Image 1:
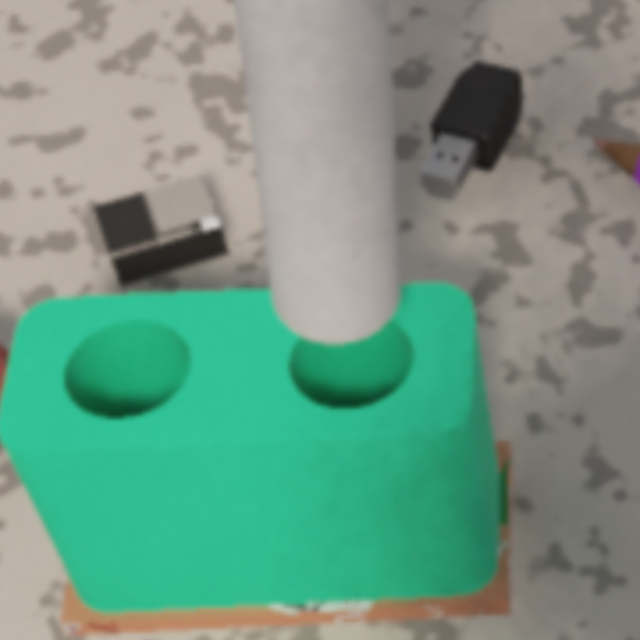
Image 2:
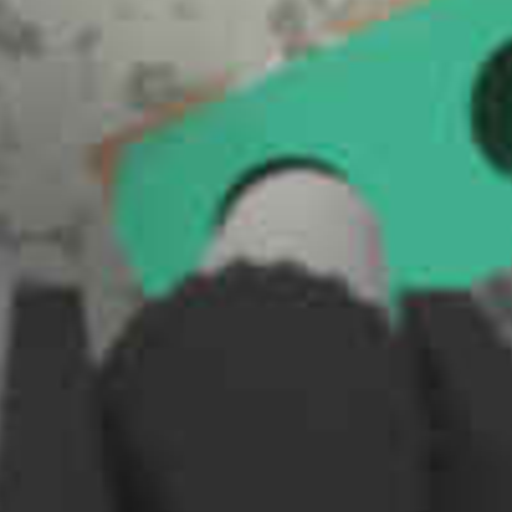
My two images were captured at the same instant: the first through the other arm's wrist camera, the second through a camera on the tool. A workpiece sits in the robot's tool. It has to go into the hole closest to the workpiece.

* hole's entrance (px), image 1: (351, 359)
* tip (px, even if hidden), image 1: (336, 295)
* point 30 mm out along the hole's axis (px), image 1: (323, 240)
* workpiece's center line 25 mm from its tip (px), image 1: (328, 195)
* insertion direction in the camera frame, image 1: [-0.03, 0.61, 0.79]
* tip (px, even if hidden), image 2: (303, 253)
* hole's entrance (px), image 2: (292, 234)
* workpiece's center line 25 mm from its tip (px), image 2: (295, 283)
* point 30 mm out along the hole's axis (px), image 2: (313, 267)
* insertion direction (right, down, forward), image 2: [0.03, -0.08, 1.00]
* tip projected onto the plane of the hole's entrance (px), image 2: (292, 236)
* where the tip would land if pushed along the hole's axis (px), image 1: (352, 358)

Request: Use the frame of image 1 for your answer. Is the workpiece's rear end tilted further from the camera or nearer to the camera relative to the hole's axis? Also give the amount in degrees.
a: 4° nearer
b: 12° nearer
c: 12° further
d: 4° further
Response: a

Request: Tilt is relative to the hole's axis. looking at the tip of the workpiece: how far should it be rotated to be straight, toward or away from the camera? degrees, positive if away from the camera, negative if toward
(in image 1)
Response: -4°

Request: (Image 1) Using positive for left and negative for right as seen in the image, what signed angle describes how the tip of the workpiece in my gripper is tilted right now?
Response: 5°

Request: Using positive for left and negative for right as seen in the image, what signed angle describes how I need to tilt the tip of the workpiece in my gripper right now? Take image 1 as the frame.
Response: -5°
